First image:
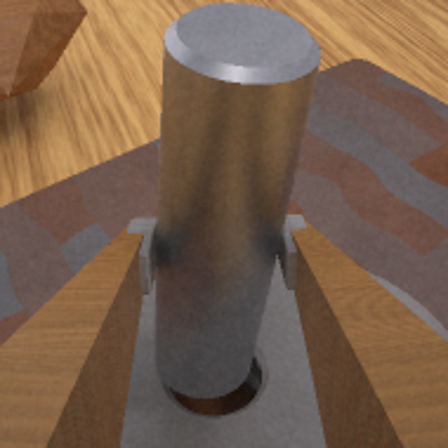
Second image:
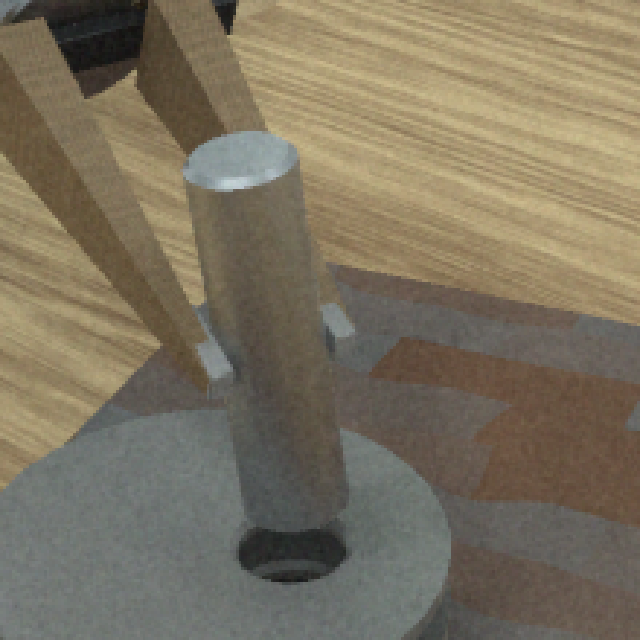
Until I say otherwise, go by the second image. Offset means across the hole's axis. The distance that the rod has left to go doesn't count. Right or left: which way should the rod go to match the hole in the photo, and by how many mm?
Left, 1.9 mm
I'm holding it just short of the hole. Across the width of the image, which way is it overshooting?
To the right.
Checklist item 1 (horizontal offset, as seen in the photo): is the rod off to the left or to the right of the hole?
Right
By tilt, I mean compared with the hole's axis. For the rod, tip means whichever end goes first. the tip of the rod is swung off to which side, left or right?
right
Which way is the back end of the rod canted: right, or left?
It's canted left.
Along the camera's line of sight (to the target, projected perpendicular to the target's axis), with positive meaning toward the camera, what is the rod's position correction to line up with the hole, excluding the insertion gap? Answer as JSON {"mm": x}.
{"mm": 3.7}
